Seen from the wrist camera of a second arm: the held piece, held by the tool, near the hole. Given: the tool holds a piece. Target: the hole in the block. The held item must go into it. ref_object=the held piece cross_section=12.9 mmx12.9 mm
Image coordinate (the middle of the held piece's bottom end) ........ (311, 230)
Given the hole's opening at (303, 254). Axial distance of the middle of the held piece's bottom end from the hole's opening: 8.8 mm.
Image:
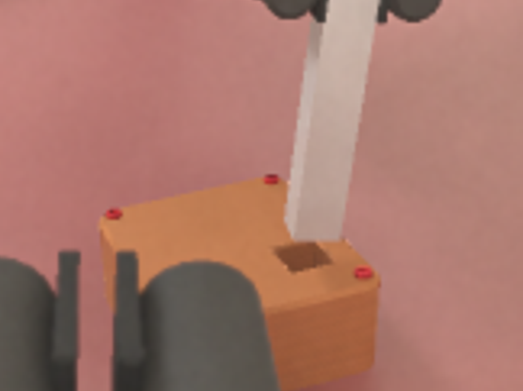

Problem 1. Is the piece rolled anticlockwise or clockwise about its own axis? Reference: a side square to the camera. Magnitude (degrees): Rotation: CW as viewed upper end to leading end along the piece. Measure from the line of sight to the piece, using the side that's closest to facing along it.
Unclear from this view: probably between 12 degrees clockwise and 20 degrees anticlockwise. I'd look again from closer, or from another side.
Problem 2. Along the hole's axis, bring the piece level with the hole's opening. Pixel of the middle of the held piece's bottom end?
(310, 257)
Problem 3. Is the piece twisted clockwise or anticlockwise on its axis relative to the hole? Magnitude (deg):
Unclear from this view: probably between 23 degrees clockwise and 9 degrees anticlockwise. A closer look or another angle would help.
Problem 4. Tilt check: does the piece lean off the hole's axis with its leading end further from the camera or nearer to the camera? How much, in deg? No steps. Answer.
5 degrees nearer
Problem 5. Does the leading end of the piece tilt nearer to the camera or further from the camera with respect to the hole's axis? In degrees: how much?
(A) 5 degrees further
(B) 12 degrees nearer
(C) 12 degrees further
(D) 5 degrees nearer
D
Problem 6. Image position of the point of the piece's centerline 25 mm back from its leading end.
(323, 147)
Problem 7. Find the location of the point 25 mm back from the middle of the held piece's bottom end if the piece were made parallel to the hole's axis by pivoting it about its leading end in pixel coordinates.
(313, 150)
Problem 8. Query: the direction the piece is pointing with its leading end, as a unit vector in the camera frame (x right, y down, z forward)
[-0.03, 0.88, 0.48]
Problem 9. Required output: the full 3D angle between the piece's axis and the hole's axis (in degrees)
8
